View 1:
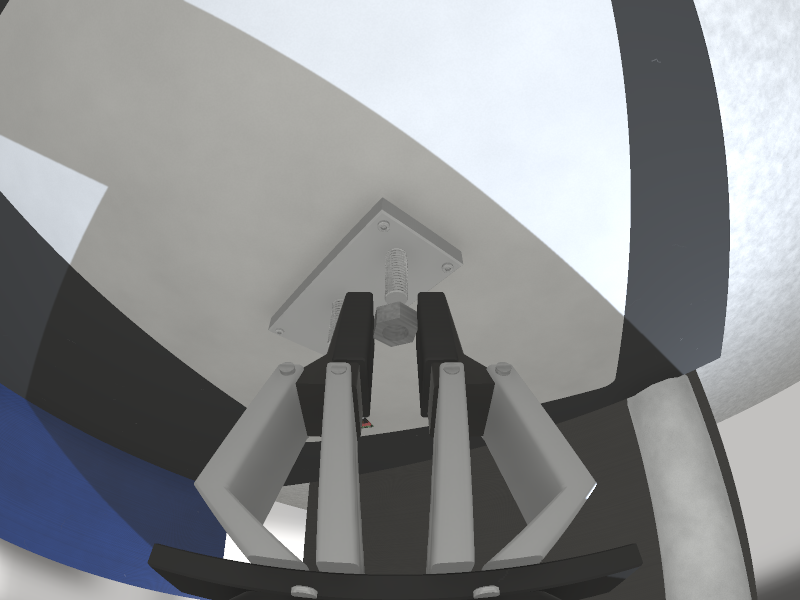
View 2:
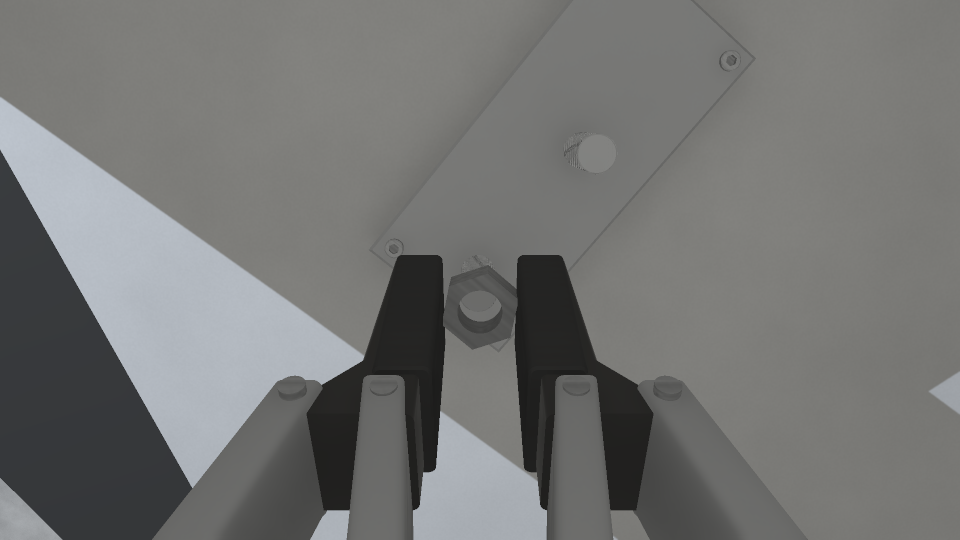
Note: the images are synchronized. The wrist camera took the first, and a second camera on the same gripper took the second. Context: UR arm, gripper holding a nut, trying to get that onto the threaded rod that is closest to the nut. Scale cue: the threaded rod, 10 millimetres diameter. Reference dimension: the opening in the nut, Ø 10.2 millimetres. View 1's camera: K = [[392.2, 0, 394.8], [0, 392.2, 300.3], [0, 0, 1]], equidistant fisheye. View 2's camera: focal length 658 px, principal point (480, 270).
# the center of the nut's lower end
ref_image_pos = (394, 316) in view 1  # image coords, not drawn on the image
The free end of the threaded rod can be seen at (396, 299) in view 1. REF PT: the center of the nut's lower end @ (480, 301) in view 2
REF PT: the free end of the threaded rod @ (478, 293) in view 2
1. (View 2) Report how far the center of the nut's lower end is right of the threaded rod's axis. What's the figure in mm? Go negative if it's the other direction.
0.6
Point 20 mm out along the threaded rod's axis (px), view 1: (396, 338)
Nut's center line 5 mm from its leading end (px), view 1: (395, 326)
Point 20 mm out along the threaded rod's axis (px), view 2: (478, 316)
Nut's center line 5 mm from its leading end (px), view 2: (480, 307)
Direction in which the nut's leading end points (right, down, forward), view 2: [0.02, -0.25, 0.97]
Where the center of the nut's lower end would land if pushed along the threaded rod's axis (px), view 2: (480, 292)
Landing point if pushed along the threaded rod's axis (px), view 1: (395, 299)
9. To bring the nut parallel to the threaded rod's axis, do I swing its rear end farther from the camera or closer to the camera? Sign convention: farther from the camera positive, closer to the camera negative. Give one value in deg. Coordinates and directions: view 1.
2.0
